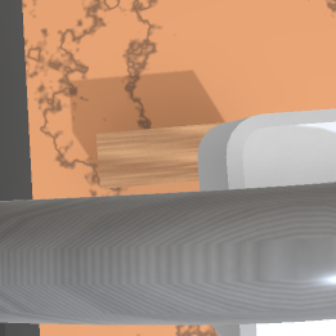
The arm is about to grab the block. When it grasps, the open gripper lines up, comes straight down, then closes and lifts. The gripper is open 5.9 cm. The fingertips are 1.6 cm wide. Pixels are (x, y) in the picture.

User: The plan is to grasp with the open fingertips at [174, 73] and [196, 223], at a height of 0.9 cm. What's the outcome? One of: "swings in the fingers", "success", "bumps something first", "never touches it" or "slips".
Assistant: success
